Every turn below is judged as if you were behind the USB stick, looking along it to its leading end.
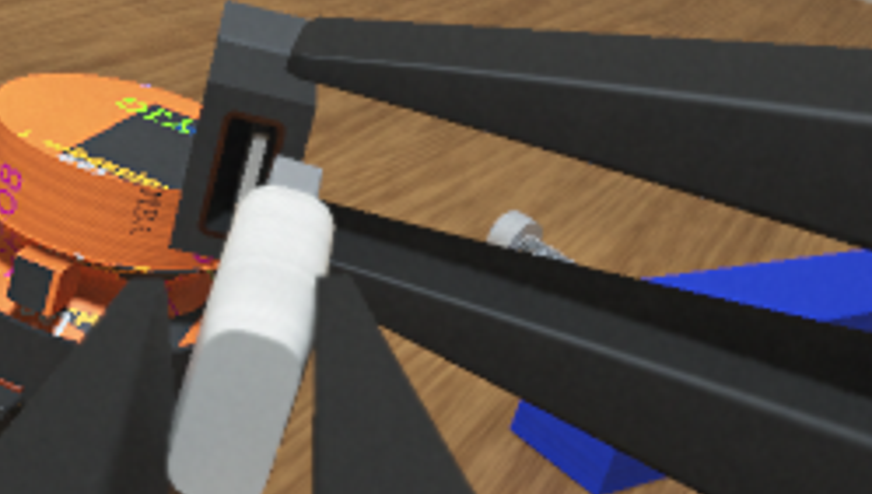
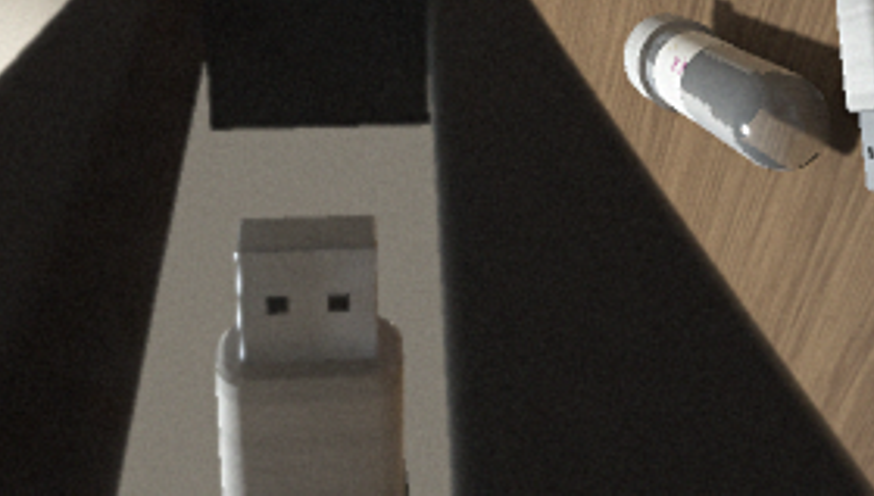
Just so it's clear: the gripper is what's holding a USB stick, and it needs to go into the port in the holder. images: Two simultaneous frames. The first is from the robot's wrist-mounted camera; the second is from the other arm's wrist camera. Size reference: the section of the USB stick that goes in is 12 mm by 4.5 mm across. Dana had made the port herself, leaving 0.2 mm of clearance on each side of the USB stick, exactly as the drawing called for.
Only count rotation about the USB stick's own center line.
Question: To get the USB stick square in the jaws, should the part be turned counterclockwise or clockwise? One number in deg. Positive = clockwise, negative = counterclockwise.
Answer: -18
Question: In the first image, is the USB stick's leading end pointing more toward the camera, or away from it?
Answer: Away
